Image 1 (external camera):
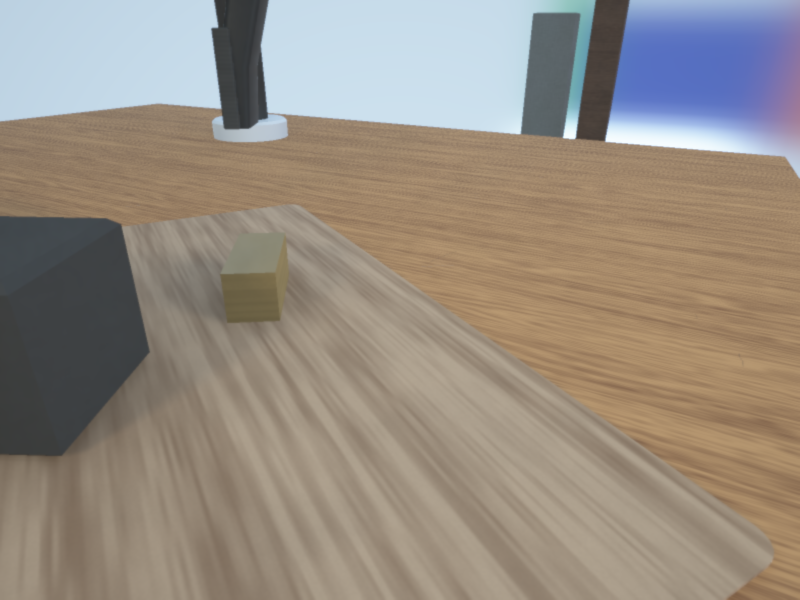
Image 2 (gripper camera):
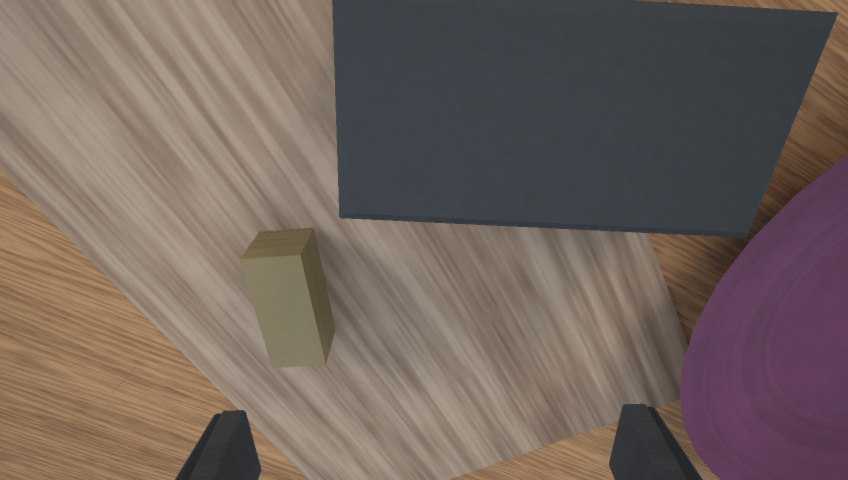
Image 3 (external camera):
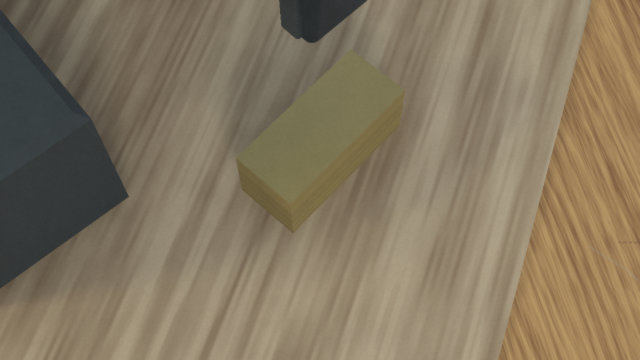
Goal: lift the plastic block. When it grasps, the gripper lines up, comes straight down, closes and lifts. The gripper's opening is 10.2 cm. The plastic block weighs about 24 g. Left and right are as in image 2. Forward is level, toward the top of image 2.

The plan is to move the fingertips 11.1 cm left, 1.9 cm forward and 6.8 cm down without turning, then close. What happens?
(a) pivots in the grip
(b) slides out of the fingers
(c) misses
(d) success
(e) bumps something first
e

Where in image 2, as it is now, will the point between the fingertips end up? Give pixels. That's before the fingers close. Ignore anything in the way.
(150, 261)

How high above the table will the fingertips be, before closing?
1.0 cm

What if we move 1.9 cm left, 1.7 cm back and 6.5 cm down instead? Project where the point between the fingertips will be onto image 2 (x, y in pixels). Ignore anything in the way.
(385, 339)

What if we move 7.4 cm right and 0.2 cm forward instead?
(695, 434)

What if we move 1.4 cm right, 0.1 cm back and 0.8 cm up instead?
(485, 466)

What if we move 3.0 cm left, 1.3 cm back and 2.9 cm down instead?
(346, 396)
